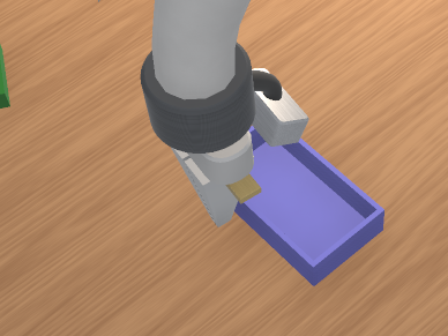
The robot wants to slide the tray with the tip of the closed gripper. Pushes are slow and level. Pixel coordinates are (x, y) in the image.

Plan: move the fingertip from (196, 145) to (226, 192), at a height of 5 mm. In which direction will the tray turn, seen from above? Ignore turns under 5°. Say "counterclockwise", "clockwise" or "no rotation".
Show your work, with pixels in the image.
In the image, it goes mostly down.
The center of mass is at (291, 199).
The push's line passes left of the center of mass.
Pushing down, left of the center of mass, turns it counterclockwise.
Answer: counterclockwise
